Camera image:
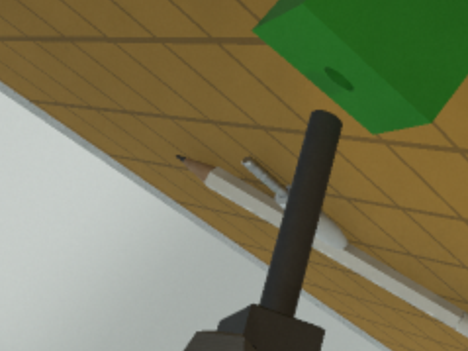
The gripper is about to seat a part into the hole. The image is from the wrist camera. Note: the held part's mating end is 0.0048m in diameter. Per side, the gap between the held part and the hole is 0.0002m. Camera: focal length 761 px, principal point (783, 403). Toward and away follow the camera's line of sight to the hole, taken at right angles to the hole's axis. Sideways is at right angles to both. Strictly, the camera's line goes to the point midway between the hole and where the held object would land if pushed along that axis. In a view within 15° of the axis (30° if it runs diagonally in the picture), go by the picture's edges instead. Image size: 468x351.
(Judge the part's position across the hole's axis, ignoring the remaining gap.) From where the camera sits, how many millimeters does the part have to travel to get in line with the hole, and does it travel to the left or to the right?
2.2 mm, to the left
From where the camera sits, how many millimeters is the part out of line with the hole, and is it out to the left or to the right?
2.2 mm, to the right
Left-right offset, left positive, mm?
-2.2 mm
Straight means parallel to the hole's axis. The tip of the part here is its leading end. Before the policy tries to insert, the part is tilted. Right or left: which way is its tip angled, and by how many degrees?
Left, 17 degrees
